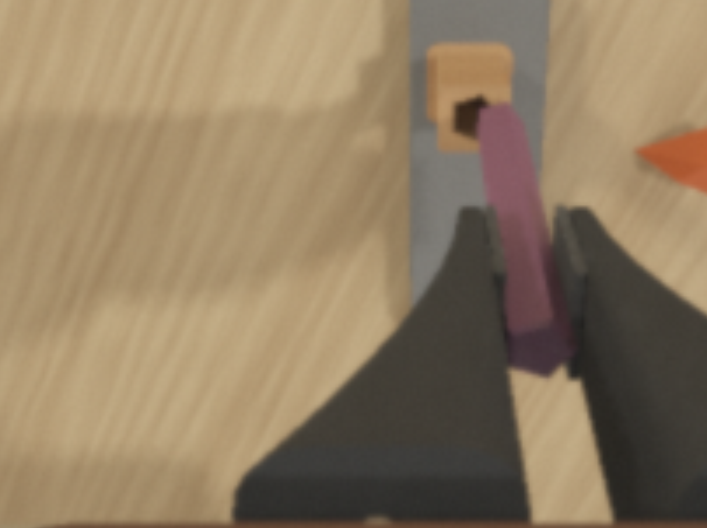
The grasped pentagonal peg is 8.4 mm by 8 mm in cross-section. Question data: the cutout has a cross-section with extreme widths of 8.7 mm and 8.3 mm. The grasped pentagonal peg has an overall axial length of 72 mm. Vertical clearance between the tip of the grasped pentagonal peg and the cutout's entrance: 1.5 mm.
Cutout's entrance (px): (474, 119)
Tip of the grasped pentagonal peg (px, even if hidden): (498, 122)
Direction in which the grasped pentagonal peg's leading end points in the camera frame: [0.00, -0.47, 0.88]
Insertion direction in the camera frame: [0.00, -0.42, 0.91]
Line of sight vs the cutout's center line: 18°
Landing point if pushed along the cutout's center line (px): (498, 119)
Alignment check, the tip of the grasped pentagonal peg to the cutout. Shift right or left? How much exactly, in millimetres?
4.2 mm left
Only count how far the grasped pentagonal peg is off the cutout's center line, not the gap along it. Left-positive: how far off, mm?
-4.2 mm
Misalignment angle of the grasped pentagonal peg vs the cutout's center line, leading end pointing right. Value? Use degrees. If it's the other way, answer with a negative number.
1
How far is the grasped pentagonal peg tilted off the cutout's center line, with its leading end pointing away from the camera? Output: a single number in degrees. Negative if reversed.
-3
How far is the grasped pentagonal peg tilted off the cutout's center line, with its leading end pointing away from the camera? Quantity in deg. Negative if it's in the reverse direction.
-3
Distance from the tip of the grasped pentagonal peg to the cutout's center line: 4.3 mm
